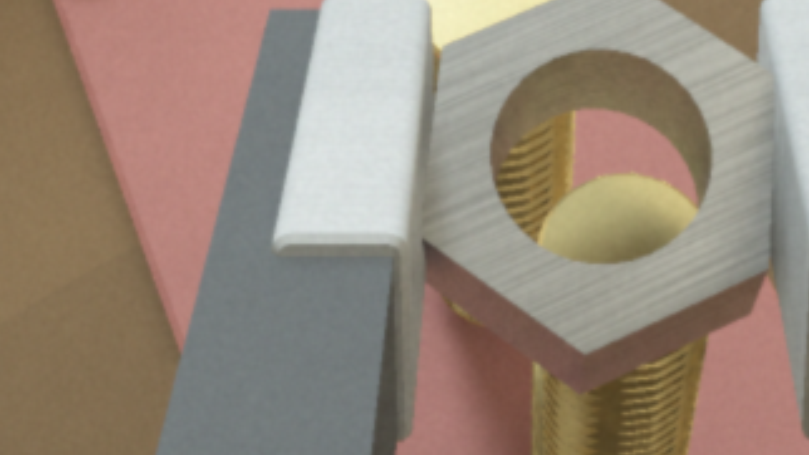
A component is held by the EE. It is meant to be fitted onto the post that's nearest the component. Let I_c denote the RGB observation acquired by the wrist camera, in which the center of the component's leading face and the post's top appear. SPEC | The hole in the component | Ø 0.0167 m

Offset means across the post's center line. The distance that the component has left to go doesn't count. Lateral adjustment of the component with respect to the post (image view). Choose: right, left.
Right
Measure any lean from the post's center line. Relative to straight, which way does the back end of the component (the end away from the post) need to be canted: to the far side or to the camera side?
Far side
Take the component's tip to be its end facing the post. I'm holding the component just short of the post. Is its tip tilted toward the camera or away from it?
Away from the camera.
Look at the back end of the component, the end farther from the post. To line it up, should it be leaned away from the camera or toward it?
Away
